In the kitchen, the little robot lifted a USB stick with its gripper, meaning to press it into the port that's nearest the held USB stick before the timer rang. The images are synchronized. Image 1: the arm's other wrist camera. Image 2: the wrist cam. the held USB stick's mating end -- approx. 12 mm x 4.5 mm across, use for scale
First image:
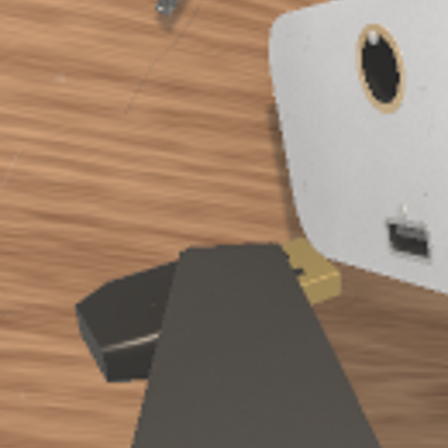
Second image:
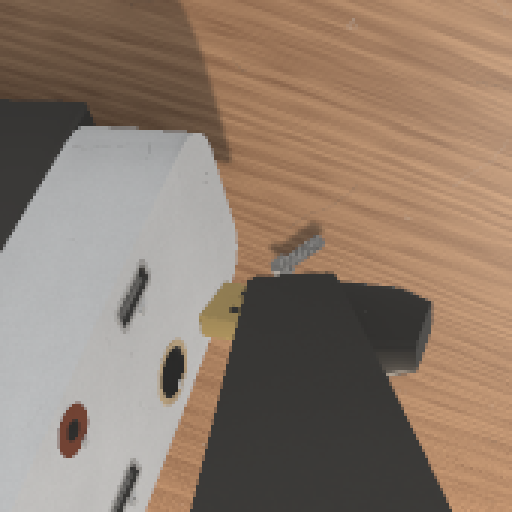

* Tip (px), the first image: [322, 265]
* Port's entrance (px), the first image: [408, 240]
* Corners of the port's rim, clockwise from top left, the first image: [387, 222], [425, 230], [430, 258], [391, 249]
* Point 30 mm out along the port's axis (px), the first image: [245, 286]
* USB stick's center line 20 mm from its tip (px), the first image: [208, 303]
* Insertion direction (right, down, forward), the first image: [0.94, -0.23, 0.27]
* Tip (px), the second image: [212, 308]
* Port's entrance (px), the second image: [133, 295]
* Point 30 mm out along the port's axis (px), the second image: [282, 318]
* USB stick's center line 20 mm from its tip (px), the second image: [316, 322]
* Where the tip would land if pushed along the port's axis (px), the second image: [133, 296]
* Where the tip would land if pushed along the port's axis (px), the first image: [408, 240]
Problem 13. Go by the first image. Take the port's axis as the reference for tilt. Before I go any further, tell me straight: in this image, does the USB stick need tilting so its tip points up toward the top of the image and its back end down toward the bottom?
No
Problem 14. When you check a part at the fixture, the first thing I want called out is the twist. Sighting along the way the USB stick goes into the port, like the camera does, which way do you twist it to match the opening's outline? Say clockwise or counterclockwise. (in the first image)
counterclockwise
